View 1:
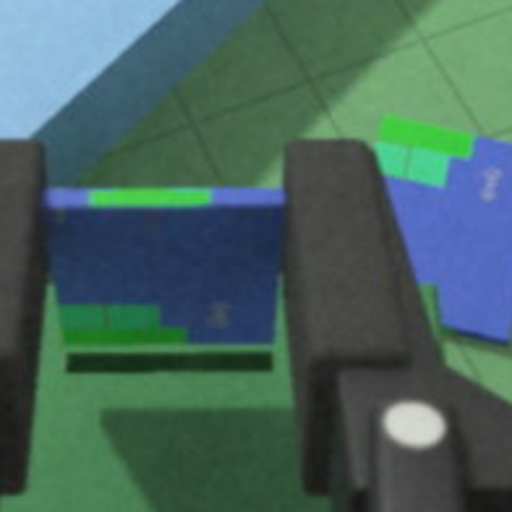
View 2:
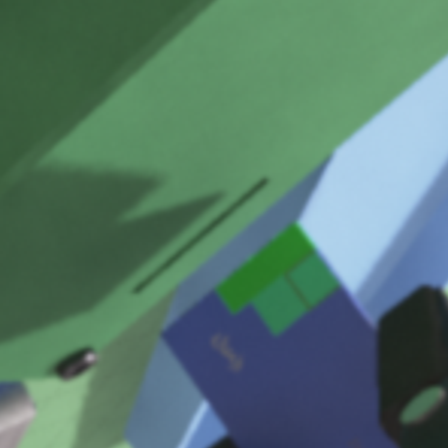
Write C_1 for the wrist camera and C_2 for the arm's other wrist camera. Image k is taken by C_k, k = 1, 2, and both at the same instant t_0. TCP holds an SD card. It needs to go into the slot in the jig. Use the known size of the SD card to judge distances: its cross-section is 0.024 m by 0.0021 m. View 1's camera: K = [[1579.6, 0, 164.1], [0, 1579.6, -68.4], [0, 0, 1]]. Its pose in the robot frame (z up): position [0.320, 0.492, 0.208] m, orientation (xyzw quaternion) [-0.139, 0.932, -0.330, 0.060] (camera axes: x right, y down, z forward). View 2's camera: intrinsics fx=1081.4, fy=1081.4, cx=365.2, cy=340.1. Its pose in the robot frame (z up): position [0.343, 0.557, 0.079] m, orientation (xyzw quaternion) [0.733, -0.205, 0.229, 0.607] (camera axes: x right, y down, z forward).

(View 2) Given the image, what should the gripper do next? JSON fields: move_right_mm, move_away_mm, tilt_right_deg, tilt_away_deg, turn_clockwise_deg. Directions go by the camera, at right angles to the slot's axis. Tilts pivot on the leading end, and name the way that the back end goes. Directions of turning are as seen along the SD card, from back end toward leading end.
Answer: {"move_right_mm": 0.0, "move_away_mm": 0.0, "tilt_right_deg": 0, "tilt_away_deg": 0, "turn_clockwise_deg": 0}
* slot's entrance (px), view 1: (169, 362)
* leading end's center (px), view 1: (168, 337)
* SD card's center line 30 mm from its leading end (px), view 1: (163, 207)
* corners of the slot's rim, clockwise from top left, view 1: (66, 353), (273, 351), (274, 371), (65, 373)
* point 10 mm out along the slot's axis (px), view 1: (168, 325)
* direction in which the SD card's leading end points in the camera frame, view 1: [0.02, 0.63, 0.78]
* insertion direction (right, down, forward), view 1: [0.02, 0.63, 0.78]
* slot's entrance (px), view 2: (198, 237)
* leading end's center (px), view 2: (228, 278)
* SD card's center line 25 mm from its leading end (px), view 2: (338, 431)
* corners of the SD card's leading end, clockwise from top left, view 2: (158, 333), (294, 220), (299, 222), (165, 333)
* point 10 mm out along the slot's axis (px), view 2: (241, 296)
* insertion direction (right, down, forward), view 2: [-0.59, -0.80, 0.16]
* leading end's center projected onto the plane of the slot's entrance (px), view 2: (198, 237)
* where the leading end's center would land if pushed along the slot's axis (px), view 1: (169, 362)
